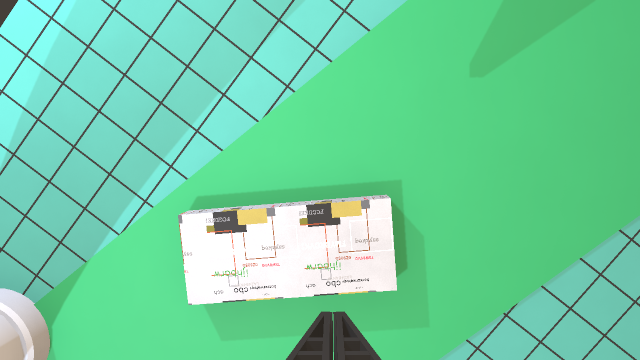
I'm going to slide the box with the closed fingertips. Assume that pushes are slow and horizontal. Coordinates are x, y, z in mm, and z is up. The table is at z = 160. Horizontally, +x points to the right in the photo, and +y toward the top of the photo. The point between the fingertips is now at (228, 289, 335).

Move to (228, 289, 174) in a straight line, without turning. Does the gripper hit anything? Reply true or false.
true
